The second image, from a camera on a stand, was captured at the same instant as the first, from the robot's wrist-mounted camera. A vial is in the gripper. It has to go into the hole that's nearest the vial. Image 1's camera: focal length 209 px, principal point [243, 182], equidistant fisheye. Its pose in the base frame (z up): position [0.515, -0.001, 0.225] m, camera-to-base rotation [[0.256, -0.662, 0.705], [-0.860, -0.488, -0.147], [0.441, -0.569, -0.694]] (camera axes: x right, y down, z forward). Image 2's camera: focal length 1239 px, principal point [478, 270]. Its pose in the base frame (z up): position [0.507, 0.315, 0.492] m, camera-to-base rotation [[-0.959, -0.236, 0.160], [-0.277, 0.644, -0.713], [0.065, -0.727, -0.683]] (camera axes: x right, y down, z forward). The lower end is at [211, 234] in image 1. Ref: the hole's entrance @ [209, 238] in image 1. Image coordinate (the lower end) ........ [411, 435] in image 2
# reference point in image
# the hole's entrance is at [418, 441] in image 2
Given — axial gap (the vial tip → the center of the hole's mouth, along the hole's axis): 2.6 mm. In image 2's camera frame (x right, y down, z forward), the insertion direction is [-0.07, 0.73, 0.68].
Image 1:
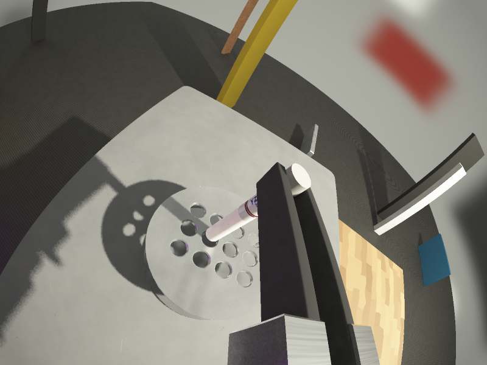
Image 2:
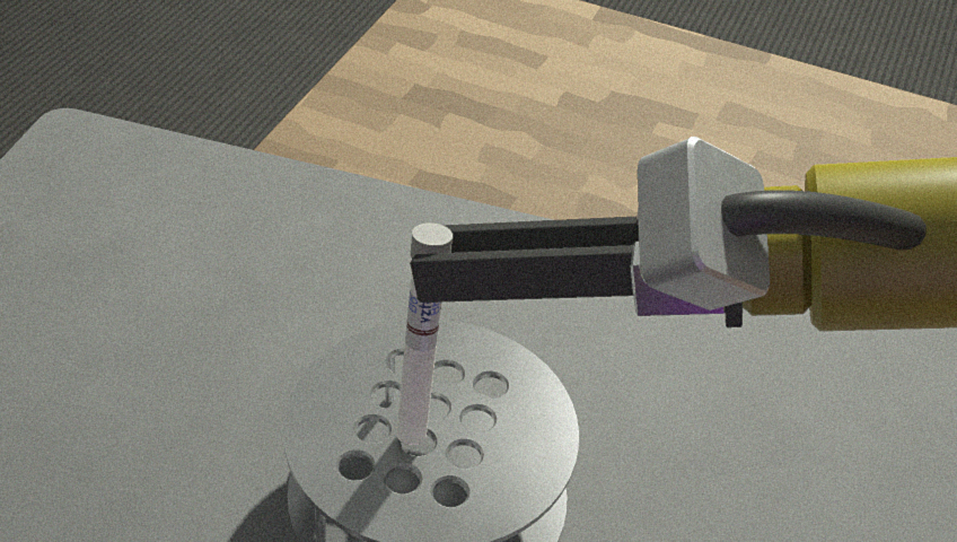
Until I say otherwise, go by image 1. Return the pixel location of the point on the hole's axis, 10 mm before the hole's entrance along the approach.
[213, 234]
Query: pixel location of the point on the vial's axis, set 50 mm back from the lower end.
[242, 215]
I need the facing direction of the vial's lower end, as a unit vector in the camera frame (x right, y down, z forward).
[-0.58, 0.48, 0.66]
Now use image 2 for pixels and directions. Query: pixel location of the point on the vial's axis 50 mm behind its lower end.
[420, 348]
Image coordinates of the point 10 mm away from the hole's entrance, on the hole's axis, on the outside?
[419, 427]
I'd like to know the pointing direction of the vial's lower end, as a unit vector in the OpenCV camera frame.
[-0.11, 0.82, 0.56]
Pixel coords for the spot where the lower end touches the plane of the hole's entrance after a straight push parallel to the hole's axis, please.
[411, 439]
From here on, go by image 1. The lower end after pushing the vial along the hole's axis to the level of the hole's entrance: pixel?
[210, 235]
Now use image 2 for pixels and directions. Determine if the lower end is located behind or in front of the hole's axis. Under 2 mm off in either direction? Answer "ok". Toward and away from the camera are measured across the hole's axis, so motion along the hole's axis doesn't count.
ok
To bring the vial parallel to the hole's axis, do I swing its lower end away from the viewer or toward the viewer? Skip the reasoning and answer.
away
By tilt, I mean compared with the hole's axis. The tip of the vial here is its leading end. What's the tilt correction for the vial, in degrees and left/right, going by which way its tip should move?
3° right
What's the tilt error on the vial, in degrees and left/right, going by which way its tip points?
3° left
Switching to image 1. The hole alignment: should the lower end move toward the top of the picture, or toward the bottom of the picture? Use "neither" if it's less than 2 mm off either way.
down
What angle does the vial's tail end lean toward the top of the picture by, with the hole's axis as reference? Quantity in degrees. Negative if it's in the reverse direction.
-3
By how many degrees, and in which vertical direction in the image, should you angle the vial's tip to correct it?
3° down
